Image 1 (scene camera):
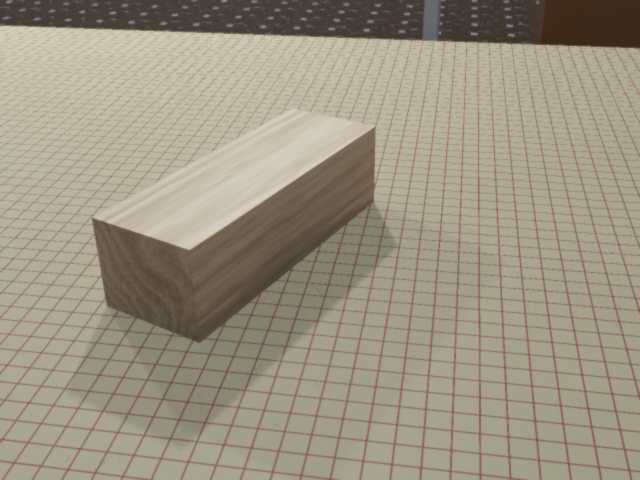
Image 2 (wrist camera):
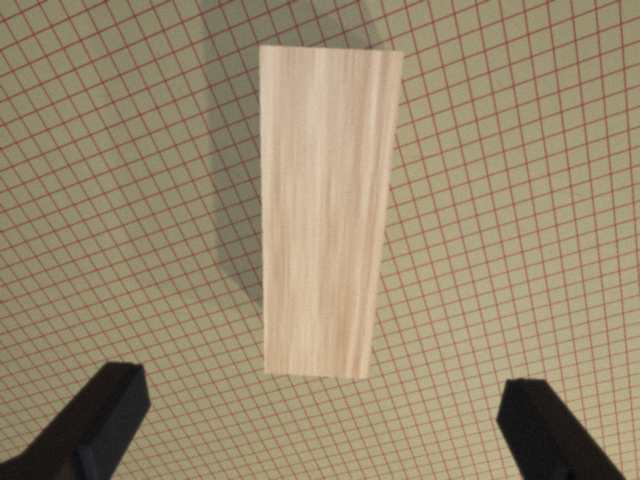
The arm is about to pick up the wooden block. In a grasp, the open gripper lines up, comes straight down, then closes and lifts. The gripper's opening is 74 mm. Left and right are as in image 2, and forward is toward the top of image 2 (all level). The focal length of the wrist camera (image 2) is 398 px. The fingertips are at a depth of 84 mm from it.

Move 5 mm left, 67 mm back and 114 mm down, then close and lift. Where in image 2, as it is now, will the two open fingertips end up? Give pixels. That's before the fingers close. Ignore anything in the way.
(250, 330) and (387, 335)

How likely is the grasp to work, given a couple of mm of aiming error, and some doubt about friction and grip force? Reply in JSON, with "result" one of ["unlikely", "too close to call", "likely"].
{"result": "likely"}

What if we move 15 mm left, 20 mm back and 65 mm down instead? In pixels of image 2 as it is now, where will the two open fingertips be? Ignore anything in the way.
(192, 303) and (385, 310)

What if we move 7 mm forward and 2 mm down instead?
(147, 352) and (501, 366)

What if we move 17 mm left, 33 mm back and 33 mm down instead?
(156, 389) and (386, 398)
